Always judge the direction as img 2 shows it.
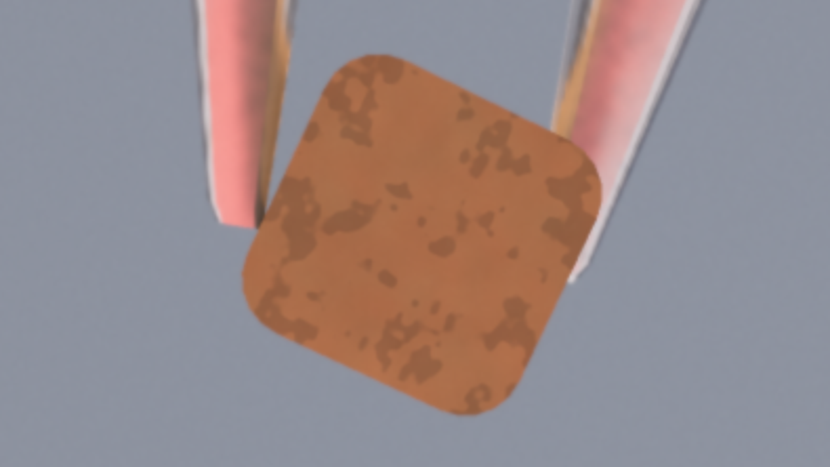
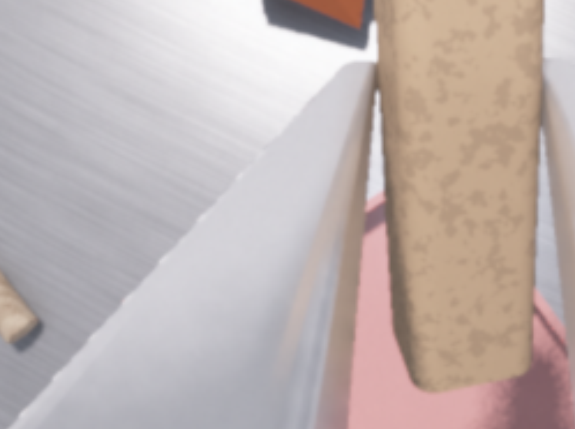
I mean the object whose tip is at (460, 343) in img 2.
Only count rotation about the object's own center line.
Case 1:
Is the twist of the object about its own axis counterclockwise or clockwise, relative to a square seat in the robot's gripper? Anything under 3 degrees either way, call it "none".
Counterclockwise

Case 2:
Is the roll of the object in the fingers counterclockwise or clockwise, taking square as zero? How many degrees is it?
15.7 degrees counterclockwise

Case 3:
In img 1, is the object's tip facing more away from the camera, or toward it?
Toward

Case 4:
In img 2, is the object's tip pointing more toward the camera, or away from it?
Away
